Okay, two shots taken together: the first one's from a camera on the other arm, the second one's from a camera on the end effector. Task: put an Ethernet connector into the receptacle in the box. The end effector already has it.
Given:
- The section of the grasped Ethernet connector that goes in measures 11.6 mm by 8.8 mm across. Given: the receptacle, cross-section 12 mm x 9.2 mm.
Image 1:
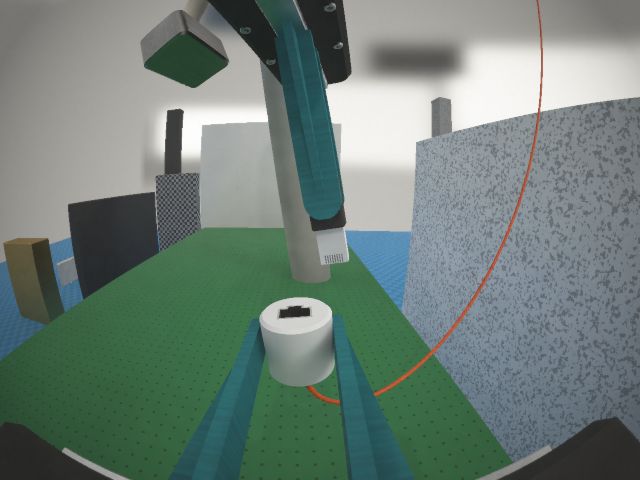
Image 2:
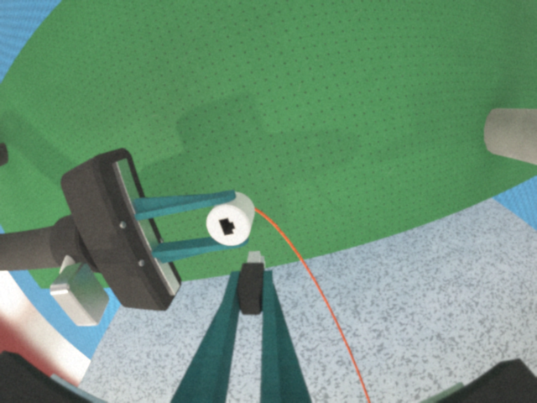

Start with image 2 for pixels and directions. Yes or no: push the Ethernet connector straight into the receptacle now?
No. Swing the Ethernet connector's back end 7.5° away from the viewer, pivoting on its leading end. Roll it 12.4° anticlockwise, as seen from its back end. Move the Ethernet connector 23.3 mm to the left and 7.0 mm toward the viewer. Then slide it straight in.
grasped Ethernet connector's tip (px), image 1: [335, 261]
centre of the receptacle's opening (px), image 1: [294, 312]
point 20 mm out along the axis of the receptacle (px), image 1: [289, 264]
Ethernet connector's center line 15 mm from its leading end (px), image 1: [329, 227]
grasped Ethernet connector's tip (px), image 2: [255, 259]
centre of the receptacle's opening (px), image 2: [226, 226]
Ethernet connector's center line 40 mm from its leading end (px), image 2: [250, 301]
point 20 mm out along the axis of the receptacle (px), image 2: [218, 243]
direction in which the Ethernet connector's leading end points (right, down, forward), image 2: [0.00, -0.24, 0.97]
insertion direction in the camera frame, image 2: [0.05, -0.35, 0.93]
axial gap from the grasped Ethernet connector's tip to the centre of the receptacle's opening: 14.8 mm
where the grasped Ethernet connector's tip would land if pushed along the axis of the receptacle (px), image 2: [257, 246]
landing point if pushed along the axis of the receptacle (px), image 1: [336, 292]
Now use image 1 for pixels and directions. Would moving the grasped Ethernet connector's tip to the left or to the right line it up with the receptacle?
left
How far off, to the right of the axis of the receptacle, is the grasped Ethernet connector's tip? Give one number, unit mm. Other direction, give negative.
18.3
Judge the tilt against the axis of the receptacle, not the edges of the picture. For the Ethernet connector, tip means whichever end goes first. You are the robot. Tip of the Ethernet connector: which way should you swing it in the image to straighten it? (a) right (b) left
b
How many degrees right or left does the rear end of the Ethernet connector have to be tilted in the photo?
5.9° right.
